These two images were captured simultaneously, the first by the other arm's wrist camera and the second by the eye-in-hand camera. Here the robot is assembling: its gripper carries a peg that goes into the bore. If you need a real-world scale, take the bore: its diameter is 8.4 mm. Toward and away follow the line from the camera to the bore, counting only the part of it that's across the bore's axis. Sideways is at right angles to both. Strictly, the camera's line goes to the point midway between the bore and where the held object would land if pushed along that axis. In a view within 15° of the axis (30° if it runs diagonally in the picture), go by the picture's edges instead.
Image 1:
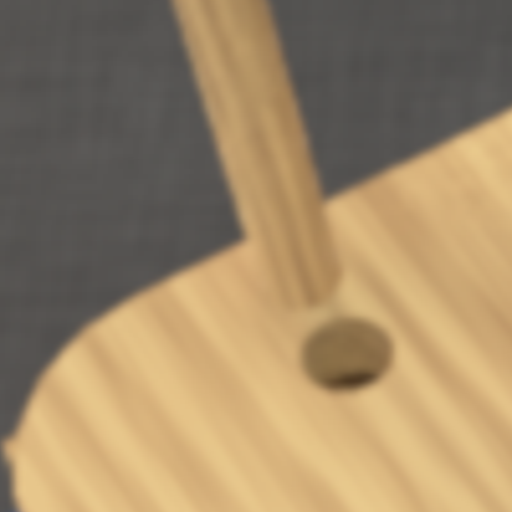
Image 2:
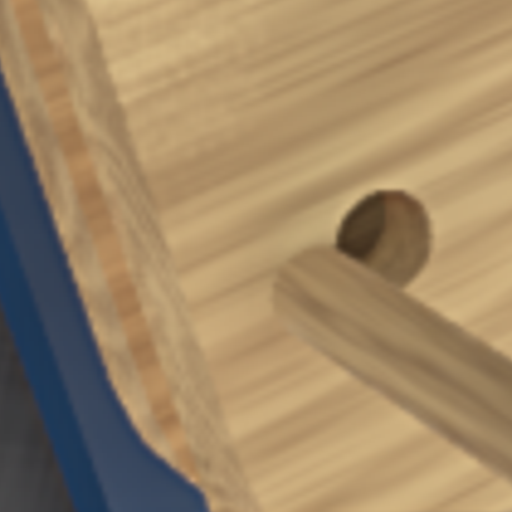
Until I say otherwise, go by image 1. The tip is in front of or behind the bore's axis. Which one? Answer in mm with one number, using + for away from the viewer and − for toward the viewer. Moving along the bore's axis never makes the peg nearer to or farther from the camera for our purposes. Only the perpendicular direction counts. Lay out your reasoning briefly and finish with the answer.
Image 1: tip at (302, 279), bore at (347, 354)
Image 2: tip at (314, 291), bore at (384, 242)
Let g be the gap along the axis, d the offset away from image 1's camera, and s the offset to the right in image 1
s ≈ -2.6 mm
In image 1 it looks 7.2 mm out along the axis: 0.63 g + 0.77 d = 7.2
In image 2 it looks -3.0 mm out along the axis: 0.52 g - 0.76 d - 0.39 s = -3.0
Solving: g = 2.7 mm, d = 7.1 mm
Final answer: 7.1
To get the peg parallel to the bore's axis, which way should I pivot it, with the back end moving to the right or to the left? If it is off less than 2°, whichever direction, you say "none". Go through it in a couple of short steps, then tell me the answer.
Tip at (302, 279)
30 mm back along its center line: (235, 51)
If it were straight, that would be at (256, 45)
The difference has a component of 21.8 px to the left
At about 12.29 px/mm, that's 21.8 / 12.29 = 1.8 mm
Its back end leans asin(1.8 / 30) = 3° that way, so its tip points to the right
Final answer: right
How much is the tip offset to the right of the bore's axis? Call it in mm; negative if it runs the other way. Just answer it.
-2.6
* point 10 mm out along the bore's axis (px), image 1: (333, 280)
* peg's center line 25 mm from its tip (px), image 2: (481, 401)
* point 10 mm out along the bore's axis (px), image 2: (448, 274)
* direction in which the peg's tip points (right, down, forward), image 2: [-0.55, -0.31, 0.78]
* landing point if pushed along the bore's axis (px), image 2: (298, 282)
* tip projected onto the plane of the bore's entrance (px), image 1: (306, 298)
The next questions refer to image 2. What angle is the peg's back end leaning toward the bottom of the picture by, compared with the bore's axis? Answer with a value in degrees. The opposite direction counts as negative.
3
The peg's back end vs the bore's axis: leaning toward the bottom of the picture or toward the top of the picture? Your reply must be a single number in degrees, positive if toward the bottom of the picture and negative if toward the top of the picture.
3
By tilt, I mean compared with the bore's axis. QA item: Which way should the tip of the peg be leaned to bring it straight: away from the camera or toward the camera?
The tip should be leaned 2° away from the camera.
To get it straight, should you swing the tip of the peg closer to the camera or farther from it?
farther
